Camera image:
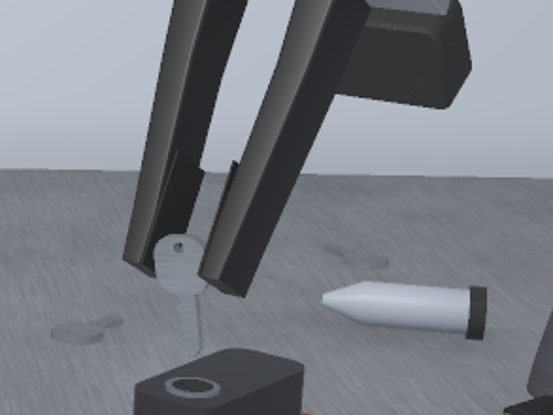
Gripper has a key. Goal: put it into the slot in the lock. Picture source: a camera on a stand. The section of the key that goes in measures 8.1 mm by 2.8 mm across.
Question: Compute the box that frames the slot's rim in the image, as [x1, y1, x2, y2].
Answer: [178, 381, 206, 389]
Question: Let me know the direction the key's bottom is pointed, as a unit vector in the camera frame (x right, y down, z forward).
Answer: [0.12, 0.97, 0.21]
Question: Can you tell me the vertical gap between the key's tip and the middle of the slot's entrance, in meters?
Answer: 0.0108 m
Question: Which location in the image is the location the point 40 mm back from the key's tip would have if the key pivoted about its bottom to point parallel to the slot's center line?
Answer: (199, 240)
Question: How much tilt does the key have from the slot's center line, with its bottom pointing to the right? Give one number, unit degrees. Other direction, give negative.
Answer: 8.7
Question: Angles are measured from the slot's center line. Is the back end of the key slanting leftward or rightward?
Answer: It slants leftward.
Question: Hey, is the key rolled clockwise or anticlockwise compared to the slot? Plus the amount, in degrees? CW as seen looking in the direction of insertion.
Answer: Unclear from this view: somewhere between 24.0 degrees clockwise and 13.0 degrees anticlockwise. I'd look again from closer, or from another side.
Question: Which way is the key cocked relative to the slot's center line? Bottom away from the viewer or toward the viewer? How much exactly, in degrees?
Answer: toward, 0.1 degrees
